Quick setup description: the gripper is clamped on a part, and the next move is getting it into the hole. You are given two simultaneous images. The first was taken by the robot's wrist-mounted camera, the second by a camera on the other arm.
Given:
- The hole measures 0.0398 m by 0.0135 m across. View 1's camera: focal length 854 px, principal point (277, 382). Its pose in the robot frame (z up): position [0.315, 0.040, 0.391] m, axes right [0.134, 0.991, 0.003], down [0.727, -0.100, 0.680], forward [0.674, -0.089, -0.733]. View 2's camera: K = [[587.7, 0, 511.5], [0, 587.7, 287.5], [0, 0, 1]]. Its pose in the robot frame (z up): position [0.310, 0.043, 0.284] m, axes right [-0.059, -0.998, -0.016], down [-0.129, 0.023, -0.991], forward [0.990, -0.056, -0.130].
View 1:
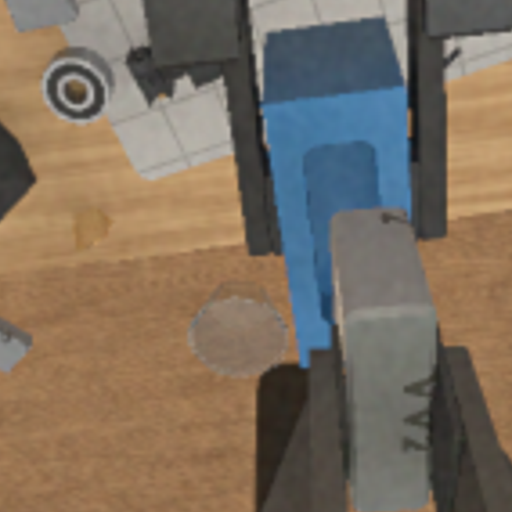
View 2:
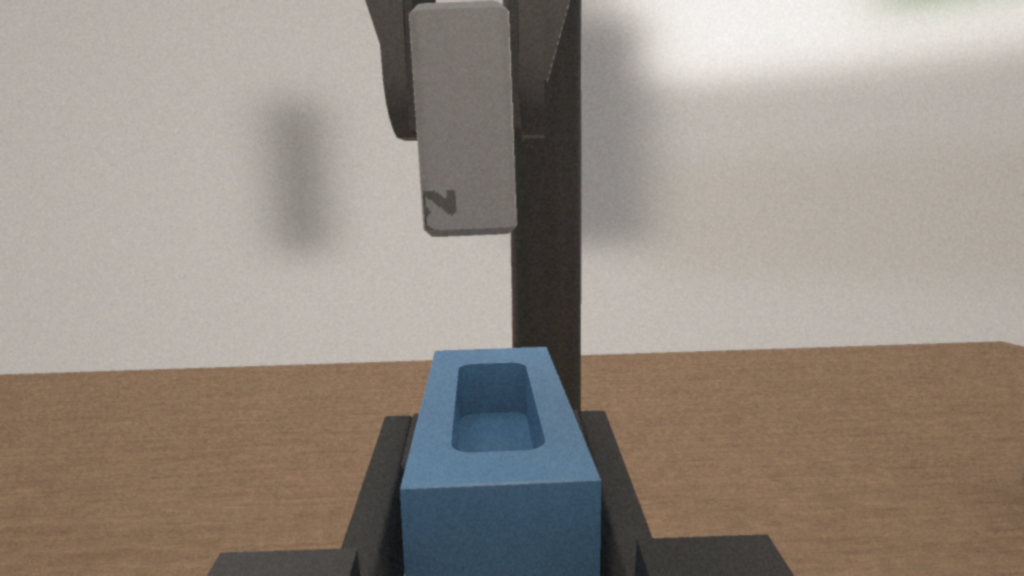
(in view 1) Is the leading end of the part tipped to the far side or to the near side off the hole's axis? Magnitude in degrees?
0°
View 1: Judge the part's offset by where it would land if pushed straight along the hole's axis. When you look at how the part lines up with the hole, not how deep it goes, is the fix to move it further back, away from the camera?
Yes
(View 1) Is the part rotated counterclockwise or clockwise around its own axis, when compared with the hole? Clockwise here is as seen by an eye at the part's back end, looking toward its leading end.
Clockwise
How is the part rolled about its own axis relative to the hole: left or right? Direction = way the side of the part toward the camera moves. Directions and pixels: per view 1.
Right
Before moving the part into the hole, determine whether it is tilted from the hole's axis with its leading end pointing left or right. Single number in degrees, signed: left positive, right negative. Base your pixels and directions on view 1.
1
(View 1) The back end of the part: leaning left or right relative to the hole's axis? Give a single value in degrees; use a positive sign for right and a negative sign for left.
1
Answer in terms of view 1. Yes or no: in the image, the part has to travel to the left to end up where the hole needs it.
Yes
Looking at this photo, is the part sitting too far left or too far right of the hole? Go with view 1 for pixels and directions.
It's sitting too far right.
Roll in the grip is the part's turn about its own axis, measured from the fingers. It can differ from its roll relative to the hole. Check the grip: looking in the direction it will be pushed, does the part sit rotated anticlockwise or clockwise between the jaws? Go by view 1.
It sits rotated anticlockwise between the jaws.
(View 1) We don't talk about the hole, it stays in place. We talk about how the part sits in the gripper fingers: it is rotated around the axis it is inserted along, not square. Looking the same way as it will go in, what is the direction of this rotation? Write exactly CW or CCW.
CCW
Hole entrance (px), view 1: (346, 239)
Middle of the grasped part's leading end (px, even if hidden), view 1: (370, 310)
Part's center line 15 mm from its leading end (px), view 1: (380, 368)
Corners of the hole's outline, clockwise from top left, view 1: (300, 147), (375, 138), (387, 319), (322, 326)
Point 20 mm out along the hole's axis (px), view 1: (353, 298)
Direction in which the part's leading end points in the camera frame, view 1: [-0.02, -0.64, 0.77]
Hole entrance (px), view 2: (494, 398)
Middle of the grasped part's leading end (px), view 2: (476, 224)
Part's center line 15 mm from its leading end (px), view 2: (471, 124)
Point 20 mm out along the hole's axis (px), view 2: (492, 284)
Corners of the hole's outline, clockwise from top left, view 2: (458, 364), (524, 362), (547, 449), (449, 453)
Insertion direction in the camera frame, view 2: [0.02, 0.98, 0.18]
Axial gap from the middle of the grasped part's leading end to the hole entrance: 30 mm
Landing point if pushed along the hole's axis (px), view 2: (481, 408)
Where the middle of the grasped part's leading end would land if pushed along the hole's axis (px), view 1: (357, 219)
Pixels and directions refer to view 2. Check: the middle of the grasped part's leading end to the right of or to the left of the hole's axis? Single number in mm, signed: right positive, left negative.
-2
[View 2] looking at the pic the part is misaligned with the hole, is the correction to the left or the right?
to the right
